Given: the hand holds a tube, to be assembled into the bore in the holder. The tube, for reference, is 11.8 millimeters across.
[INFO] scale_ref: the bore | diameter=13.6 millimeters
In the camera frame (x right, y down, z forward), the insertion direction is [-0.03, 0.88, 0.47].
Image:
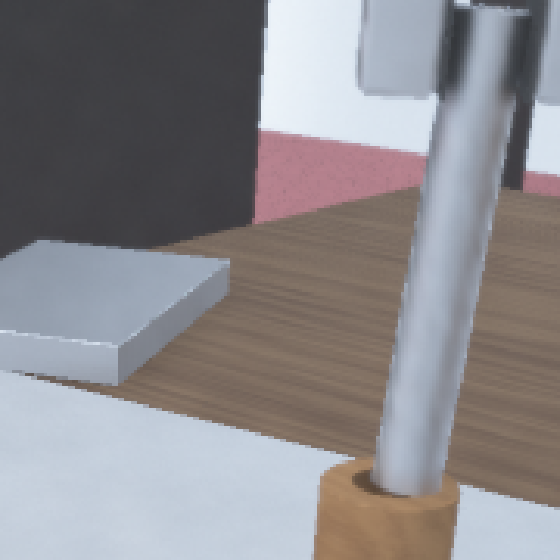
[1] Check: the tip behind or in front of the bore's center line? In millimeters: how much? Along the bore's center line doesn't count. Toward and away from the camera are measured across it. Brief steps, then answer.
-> Tip at (405, 483), bore at (390, 482)
Gap along the axis ≈ 0.5 mm
Pushed straight in, it lands at (405, 486)
Its miss has a component of 2.1 px toward the viewer
Scale that way ≈ 2.09 px/mm
Offset = 2.1 / 2.09 = 1.0 mm
Answer: In front, 1.0 mm
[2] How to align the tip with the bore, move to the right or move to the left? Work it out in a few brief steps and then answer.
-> Tip at (405, 483), bore at (390, 482)
Gap along the axis ≈ 0.5 mm
Pushed straight in, it lands at (405, 486)
Its miss has a component of 15.1 px to the right
Scale that way ≈ 5.86 px/mm
Offset = 15.1 / 5.86 = 2.6 mm
Answer: Left
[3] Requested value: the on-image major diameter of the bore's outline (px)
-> 79 px
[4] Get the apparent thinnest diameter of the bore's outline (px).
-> 28 px
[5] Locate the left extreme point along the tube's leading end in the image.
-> (371, 477)
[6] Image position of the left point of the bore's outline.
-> (351, 478)
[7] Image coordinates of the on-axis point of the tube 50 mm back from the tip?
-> (460, 184)
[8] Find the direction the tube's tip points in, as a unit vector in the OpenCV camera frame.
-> [-0.09, 0.89, 0.45]
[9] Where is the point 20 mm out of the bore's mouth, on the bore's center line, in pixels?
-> (403, 370)
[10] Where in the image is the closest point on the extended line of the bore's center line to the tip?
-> (390, 479)
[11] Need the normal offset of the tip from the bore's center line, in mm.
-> 2.8 mm
